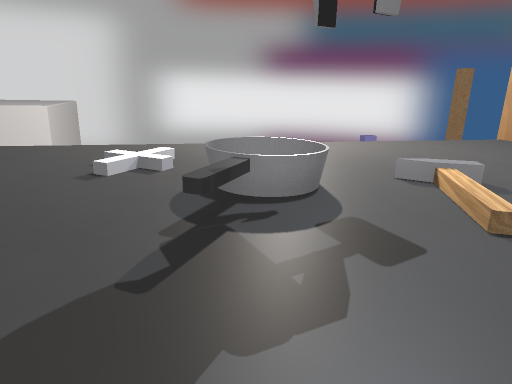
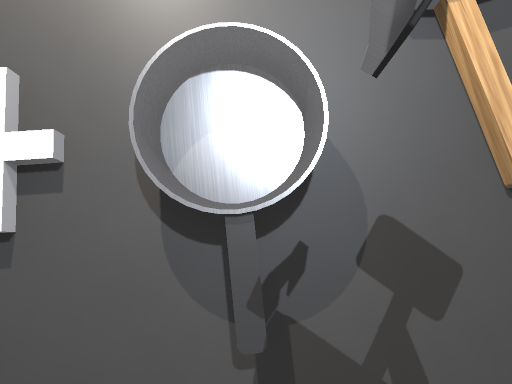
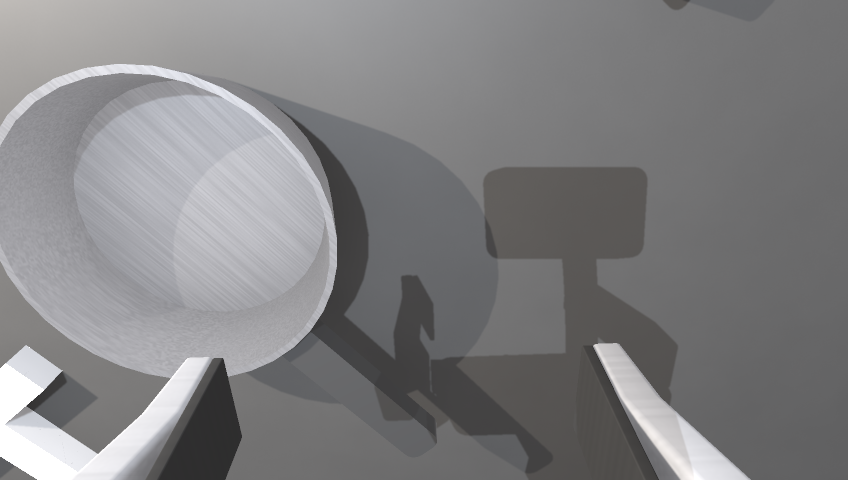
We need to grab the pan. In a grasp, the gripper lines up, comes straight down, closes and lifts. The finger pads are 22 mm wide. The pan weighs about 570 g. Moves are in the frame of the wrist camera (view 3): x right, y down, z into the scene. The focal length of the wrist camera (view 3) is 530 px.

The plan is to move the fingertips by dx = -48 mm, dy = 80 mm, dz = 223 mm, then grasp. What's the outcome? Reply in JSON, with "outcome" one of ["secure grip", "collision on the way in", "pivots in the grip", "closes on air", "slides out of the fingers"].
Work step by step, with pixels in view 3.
Open fingertips: (283, 419) and (399, 415)
Their height above the table: 11 mm
Way in: a finger hits the pan at (399, 444).
Answer: {"outcome": "collision on the way in"}

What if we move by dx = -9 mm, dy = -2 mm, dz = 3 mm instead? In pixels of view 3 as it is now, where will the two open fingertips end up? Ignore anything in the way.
(199, 385) and (532, 373)

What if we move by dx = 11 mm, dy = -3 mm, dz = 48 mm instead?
(326, 340) and (566, 332)

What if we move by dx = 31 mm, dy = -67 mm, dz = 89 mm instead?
(400, 153) and (592, 146)

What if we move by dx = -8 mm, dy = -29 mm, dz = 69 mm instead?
(283, 253) and (496, 245)

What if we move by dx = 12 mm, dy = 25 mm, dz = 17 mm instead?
(306, 478) and (603, 469)
